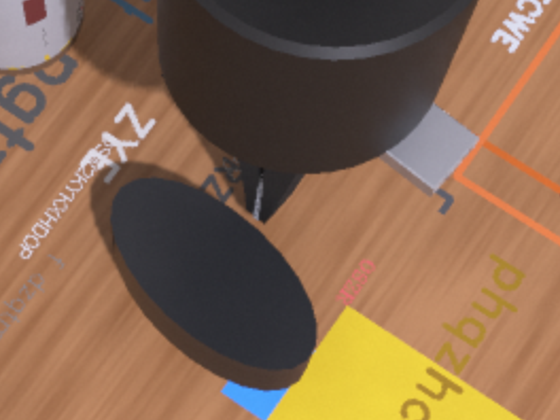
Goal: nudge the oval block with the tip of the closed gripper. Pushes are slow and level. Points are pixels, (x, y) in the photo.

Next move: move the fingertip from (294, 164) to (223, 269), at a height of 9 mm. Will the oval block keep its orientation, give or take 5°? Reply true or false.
true
